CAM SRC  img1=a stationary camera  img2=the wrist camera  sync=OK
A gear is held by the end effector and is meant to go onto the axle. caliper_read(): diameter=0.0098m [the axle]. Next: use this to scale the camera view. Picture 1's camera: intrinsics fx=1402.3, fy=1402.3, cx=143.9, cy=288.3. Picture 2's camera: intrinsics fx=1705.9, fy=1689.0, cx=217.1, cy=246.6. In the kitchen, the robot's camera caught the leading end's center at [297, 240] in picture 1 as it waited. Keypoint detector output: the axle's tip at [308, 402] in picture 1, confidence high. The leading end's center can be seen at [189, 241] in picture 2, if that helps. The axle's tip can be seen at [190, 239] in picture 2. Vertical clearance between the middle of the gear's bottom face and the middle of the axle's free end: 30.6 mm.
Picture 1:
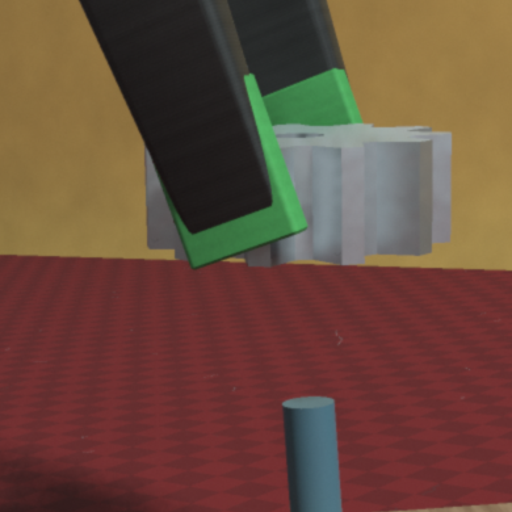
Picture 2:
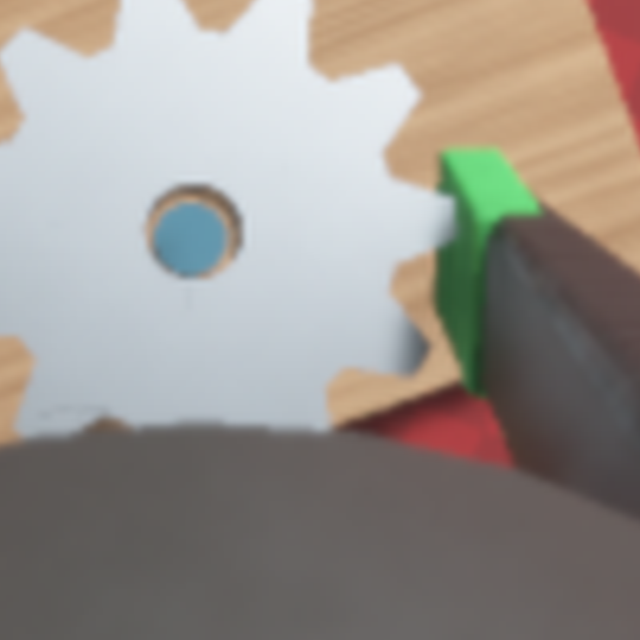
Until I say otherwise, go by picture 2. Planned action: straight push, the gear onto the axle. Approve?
Not yet. Swing the gear's back end 4° down in the image, pivoting on its leading end. Then push it straight on.
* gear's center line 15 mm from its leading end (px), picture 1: [296, 159]
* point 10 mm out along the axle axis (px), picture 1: [304, 350]
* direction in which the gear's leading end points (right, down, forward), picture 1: [0.03, 0.98, 0.19]
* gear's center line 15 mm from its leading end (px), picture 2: [193, 233]
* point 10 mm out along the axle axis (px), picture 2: [190, 240]
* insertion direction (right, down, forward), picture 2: [-0.01, -0.02, 1.00]
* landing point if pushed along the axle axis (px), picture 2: [190, 238]
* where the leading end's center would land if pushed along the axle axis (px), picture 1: [308, 402]
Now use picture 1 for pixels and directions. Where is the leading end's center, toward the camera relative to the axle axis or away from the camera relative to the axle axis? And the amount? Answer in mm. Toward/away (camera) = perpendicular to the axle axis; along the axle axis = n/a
0 mm
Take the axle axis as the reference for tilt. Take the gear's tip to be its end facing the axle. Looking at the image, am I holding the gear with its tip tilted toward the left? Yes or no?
Yes
